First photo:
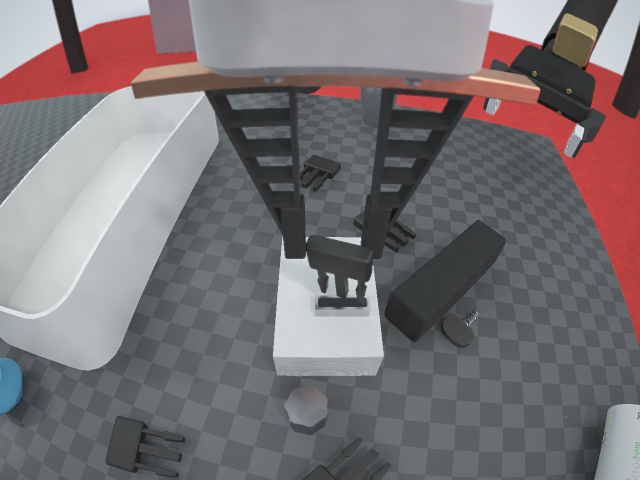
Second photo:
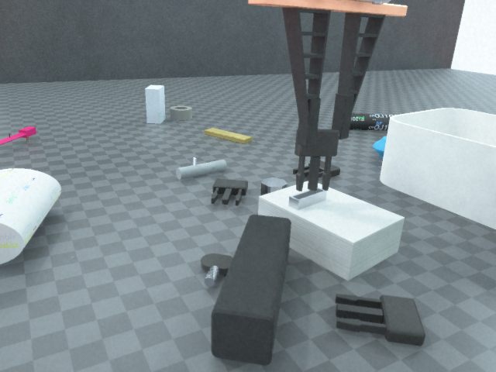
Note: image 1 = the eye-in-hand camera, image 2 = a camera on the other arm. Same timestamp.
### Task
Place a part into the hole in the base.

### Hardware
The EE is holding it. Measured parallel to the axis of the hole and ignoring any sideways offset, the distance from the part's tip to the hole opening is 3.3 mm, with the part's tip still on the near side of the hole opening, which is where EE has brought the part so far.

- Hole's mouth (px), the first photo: (342, 302)
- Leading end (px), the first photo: (342, 294)
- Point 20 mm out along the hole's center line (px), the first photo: (346, 276)
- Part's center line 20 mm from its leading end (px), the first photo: (340, 271)
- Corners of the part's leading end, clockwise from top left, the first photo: (324, 284), (364, 295), (362, 303), (321, 292)
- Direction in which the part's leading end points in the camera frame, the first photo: [0.10, 0.60, 0.79]
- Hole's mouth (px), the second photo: (308, 193)
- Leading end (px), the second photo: (312, 190)
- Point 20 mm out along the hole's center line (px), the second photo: (311, 163)
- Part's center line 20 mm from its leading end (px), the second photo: (315, 158)
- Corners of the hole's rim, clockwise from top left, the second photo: (292, 196), (317, 188), (324, 190), (298, 199)
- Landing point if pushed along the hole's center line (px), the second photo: (311, 194)
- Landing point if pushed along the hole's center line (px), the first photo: (342, 297)

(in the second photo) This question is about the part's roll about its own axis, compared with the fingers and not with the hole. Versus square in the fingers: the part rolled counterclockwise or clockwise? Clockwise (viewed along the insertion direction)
Clockwise

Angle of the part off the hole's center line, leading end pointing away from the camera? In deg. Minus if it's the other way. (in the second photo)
-8.6

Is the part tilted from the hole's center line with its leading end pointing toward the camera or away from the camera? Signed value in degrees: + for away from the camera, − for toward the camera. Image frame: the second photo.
-8.6

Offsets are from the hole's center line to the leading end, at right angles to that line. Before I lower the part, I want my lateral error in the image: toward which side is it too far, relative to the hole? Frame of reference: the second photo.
The right.

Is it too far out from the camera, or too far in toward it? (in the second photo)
Too far in toward the camera, 1.6 mm.

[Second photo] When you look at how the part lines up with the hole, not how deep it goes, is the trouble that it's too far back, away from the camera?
No

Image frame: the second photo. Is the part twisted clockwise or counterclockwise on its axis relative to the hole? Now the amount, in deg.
21.0° clockwise
